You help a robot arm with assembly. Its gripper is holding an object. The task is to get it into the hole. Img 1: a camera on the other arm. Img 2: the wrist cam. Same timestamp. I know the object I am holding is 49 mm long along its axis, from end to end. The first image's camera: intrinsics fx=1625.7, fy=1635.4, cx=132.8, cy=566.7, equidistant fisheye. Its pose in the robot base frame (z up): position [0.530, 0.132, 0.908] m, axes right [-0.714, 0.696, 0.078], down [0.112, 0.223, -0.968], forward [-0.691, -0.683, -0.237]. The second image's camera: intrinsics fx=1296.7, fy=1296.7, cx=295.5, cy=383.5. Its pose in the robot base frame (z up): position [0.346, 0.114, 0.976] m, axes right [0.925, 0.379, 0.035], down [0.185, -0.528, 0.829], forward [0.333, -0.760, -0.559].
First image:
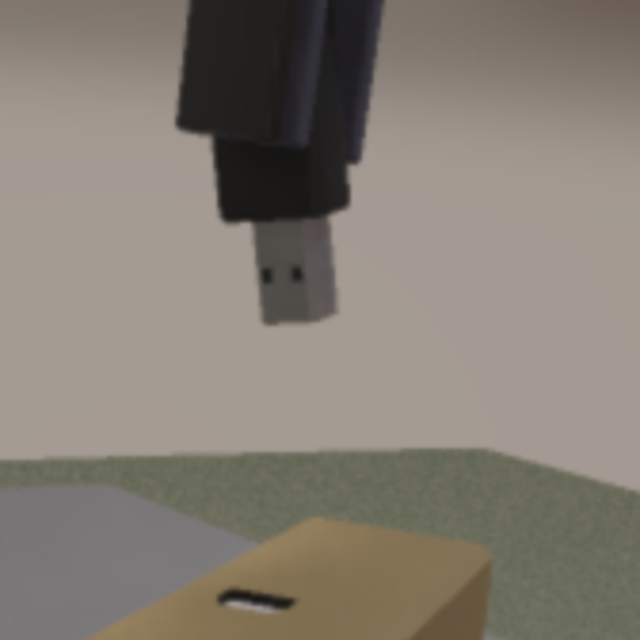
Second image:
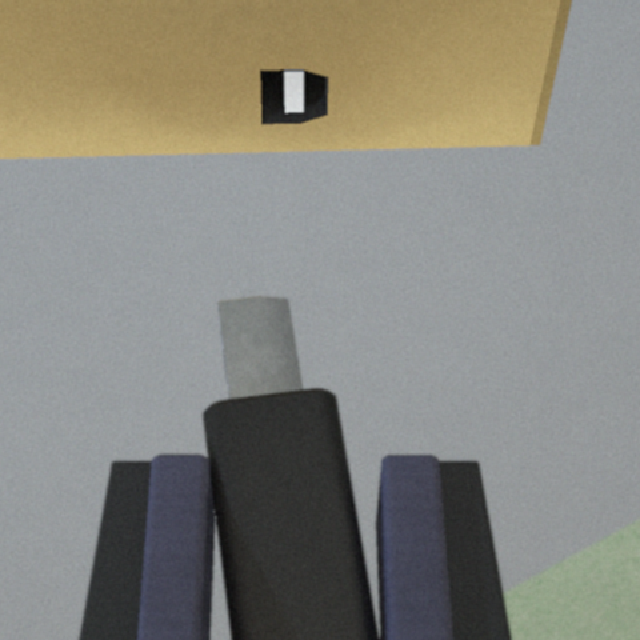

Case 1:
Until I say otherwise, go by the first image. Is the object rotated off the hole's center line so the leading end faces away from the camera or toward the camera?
Away

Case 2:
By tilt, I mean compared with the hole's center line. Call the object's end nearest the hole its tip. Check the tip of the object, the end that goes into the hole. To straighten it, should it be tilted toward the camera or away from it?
Toward the camera

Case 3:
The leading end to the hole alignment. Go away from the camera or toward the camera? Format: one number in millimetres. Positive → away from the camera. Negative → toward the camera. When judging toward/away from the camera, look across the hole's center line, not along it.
-5.2

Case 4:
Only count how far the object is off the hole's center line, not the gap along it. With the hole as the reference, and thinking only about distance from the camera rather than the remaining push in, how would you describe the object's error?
Further from the camera than the target

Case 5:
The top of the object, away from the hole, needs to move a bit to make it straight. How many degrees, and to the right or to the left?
10.3° to the right

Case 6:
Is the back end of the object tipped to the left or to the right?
left
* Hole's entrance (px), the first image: (254,600)
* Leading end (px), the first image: (296,319)
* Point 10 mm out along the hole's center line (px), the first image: (262,515)
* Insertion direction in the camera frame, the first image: [-0.08, 0.97, 0.24]
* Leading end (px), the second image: (253,314)
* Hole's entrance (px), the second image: (294,97)
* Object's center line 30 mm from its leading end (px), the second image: (295,590)
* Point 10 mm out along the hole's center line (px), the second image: (297,158)
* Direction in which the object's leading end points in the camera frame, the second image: [-0.15, -0.90, 0.42]
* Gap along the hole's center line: 32.1 mm
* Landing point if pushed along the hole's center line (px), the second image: (248,97)
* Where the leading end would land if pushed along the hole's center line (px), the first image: (270,591)

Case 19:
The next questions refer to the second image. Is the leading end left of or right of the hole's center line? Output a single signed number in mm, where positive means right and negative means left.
-5.4

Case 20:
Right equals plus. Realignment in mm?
5.4 mm
